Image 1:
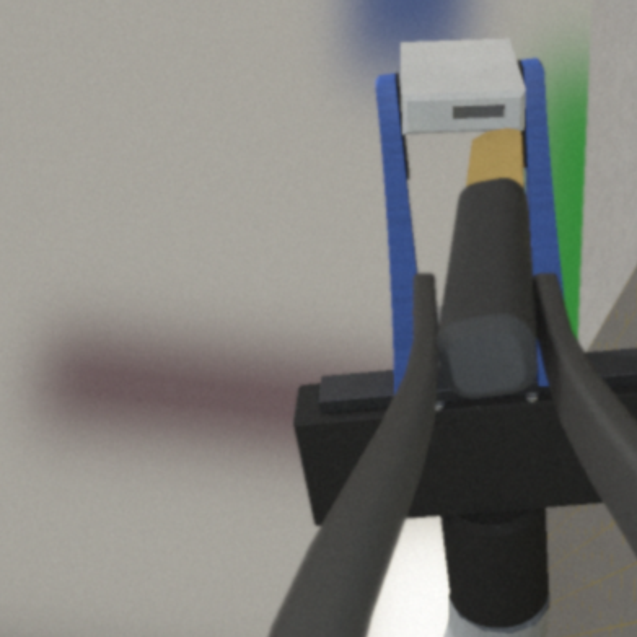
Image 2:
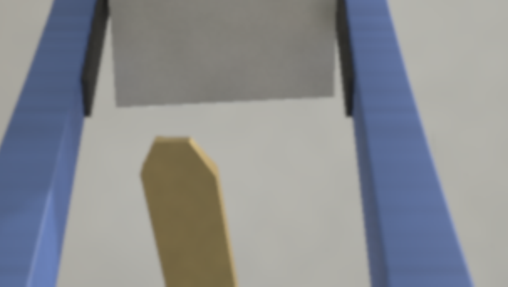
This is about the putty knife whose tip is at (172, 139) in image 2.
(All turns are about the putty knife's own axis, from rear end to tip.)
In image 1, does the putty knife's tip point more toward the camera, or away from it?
Away

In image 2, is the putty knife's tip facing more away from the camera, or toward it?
Toward

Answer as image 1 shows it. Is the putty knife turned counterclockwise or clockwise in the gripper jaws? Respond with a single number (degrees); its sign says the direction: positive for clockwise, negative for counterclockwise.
-13

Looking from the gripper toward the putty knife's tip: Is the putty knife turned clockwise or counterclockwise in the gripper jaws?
Counterclockwise
